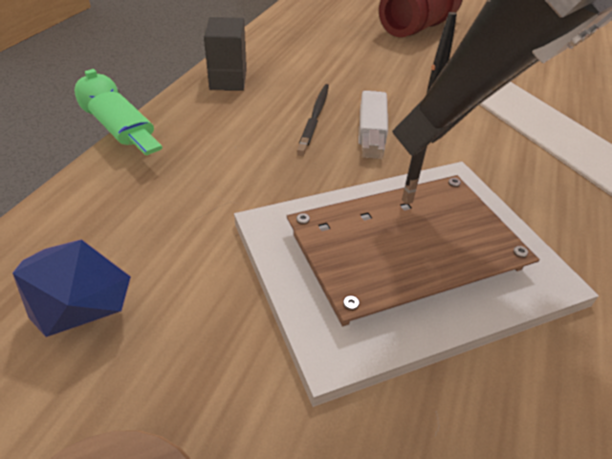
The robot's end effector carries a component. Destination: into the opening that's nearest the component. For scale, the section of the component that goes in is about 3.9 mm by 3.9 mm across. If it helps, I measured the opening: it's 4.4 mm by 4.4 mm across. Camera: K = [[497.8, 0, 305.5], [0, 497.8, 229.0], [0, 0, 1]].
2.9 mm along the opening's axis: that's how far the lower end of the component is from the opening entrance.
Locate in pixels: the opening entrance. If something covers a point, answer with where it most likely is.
[405, 206]
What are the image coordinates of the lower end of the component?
[407, 201]
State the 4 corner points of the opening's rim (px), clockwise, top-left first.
[399, 204], [407, 202], [412, 208], [404, 210]
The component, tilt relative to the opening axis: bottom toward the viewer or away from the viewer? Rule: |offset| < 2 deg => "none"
toward
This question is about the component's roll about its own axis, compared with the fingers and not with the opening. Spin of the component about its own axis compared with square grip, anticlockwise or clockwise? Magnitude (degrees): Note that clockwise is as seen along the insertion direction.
Can't tell exactly from this view: somewhere between 36 deg clockwise and 5 deg anticlockwise. A closer look or another angle would help.
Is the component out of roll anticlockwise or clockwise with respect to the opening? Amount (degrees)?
Can't tell exactly from this view: somewhere between 12 deg clockwise and 30 deg anticlockwise. A closer look or another angle would help.
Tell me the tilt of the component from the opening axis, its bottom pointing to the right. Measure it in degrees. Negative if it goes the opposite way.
0
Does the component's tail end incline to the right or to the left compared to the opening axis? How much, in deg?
0 deg
